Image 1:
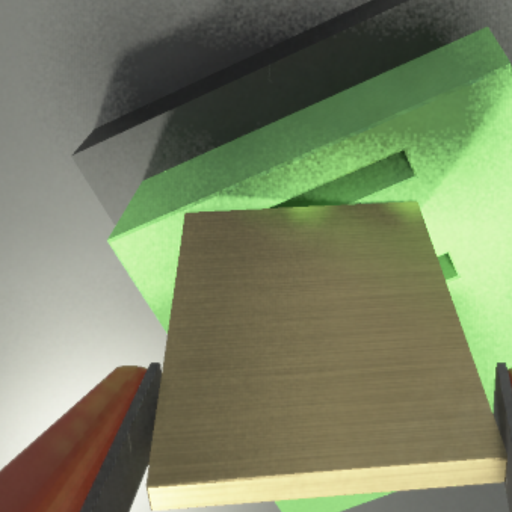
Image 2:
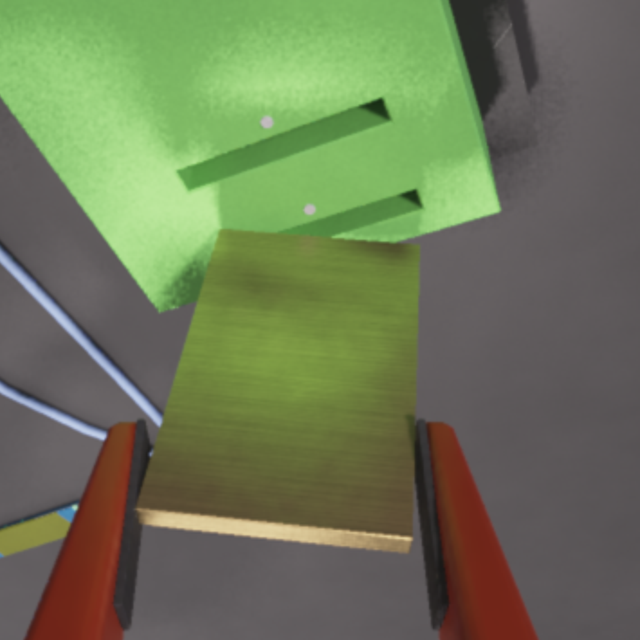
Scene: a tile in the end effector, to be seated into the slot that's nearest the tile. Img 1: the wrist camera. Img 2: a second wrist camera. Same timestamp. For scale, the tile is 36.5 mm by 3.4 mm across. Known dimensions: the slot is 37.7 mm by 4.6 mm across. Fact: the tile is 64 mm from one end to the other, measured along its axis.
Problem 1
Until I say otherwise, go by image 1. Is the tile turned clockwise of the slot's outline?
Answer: Yes.
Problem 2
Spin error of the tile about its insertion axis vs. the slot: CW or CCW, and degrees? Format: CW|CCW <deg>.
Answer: CW 23
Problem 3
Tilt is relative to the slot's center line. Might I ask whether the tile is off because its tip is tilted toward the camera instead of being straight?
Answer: Yes
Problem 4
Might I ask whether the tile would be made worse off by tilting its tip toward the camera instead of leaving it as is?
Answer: Yes
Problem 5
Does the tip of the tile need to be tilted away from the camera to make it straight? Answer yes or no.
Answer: yes
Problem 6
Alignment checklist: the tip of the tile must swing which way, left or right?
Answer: right
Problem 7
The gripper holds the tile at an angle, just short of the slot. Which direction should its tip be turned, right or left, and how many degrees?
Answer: Right, 6 degrees
